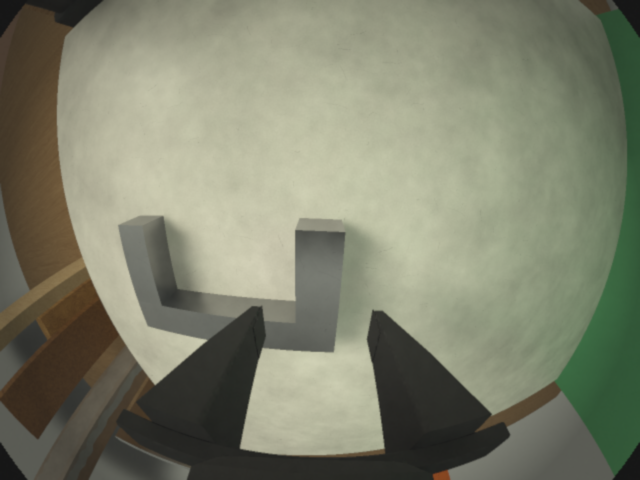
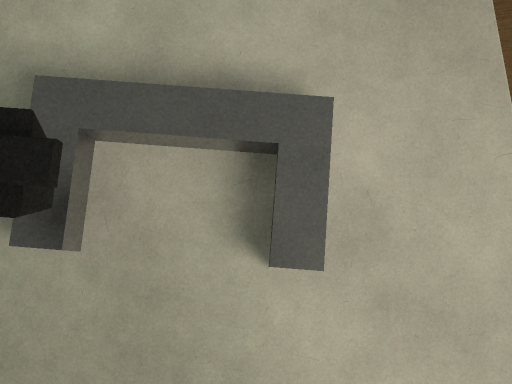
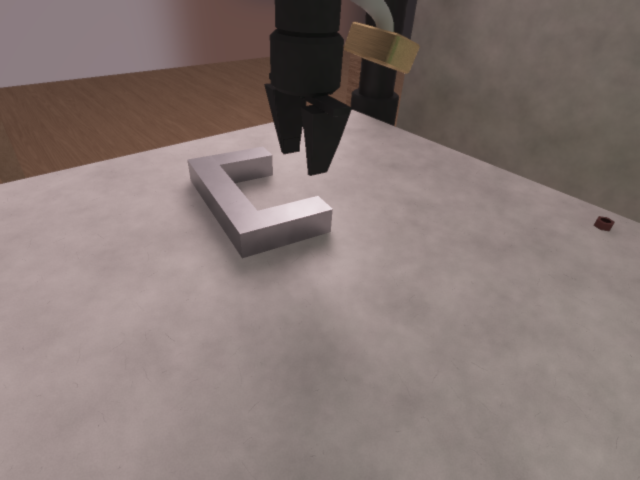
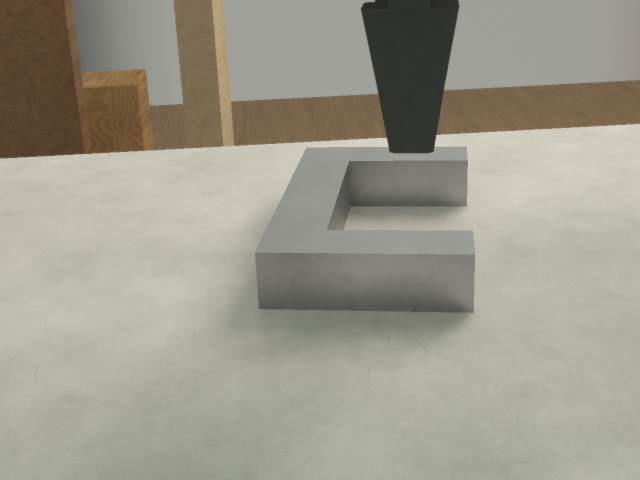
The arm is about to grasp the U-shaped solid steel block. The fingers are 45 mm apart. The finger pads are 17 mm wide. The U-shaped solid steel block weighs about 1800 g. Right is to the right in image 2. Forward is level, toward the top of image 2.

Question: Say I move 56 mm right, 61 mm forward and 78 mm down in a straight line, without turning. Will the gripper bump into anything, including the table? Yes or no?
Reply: Yes
